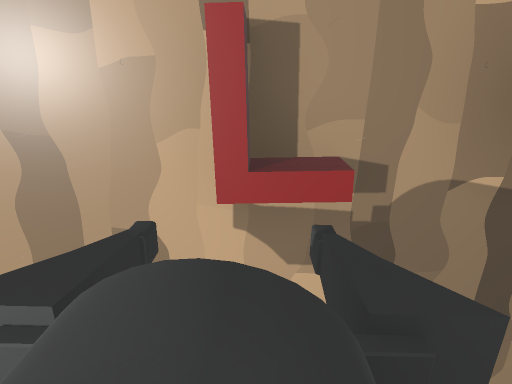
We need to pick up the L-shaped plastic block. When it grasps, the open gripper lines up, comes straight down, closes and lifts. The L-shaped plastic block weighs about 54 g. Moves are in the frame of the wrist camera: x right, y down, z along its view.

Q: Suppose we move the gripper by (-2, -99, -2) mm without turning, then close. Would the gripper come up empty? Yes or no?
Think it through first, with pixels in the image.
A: Open fingertips: (151, 6) and (306, 8)
Their height above the table: 17 mm
Way in: clear.
The fingers overlap it by 14 mm from their tips.
Width at the pads: 14 mm
Once gripped, the pads press on it head-on.
Weight: about 54 g
Center of mass: (256, 136), 54 mm horizontally from the middle of where it's gripped
The pads can hold that.
Answer: No
